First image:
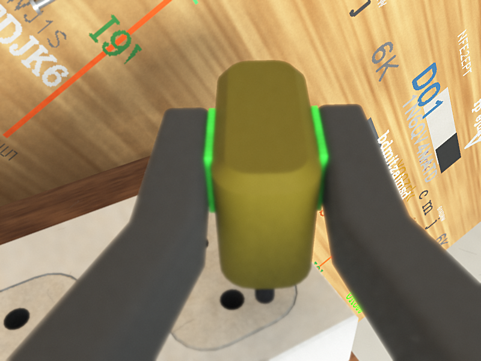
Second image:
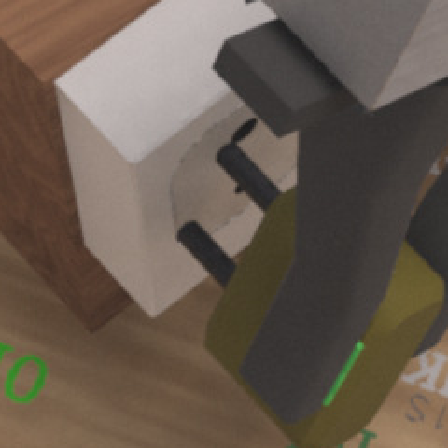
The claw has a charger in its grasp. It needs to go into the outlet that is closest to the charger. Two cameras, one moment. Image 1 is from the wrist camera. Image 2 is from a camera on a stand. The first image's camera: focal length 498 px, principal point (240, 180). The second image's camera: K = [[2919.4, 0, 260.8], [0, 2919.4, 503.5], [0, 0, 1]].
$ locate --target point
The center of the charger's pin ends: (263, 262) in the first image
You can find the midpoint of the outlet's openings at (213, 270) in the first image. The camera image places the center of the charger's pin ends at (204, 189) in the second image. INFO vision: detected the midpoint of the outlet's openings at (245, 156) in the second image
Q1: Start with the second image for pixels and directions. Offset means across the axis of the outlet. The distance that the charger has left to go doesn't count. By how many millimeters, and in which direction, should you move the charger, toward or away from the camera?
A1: 8.1 mm away from the camera

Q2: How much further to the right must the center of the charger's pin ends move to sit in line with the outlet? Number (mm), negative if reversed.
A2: 8.6

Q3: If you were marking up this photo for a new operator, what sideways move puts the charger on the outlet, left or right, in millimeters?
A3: Right, 8.6 mm

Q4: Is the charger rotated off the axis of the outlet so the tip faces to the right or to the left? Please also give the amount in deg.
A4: 0.0°

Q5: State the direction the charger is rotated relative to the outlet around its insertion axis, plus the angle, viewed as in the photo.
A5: clockwise, 28.3°
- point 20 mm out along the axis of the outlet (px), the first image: (207, 211)
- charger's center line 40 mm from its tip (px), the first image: (263, 123)
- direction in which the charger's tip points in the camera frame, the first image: [0.03, 0.74, 0.67]
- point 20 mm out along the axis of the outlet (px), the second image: (325, 241)
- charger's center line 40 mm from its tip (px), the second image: (366, 364)
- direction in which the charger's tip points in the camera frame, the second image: [-0.65, -0.72, 0.26]
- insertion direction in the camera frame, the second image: [-0.65, -0.72, 0.26]
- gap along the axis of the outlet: 2.2 mm
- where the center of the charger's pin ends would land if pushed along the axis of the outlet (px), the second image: (195, 180)
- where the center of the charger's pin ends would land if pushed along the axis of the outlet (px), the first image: (263, 268)
